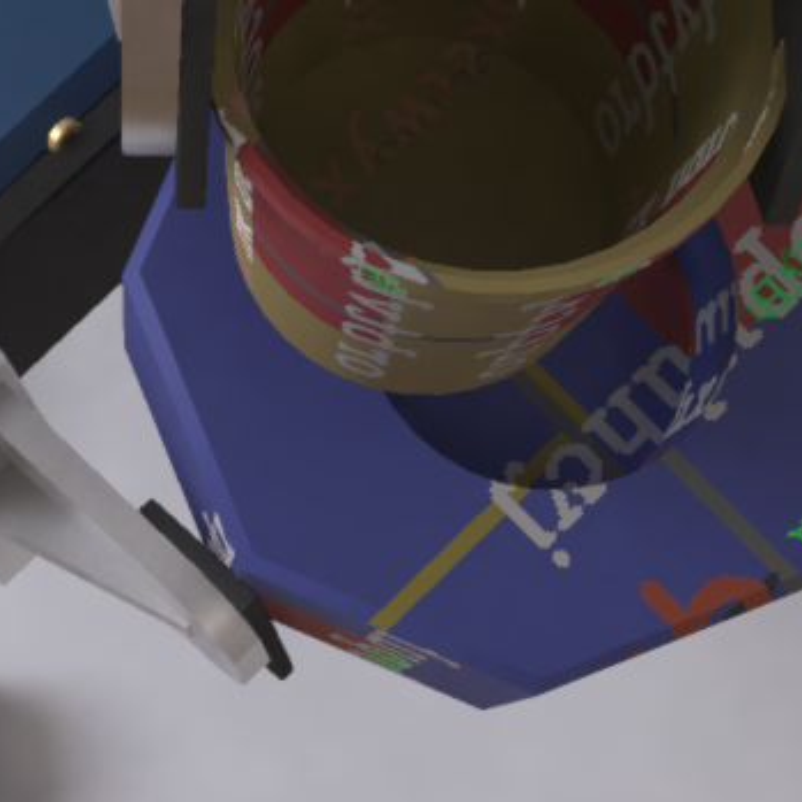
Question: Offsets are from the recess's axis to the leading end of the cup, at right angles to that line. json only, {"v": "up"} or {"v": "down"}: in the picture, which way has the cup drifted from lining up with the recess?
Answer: {"v": "up"}

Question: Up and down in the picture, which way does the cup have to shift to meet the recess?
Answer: Down

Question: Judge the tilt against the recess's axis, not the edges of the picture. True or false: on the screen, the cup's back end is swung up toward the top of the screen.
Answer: True

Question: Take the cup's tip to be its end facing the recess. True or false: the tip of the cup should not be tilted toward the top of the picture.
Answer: False

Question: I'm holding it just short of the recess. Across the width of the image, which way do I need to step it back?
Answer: To the right.

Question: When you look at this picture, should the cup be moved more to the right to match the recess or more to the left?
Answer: right

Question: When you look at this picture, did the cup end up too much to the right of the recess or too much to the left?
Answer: left
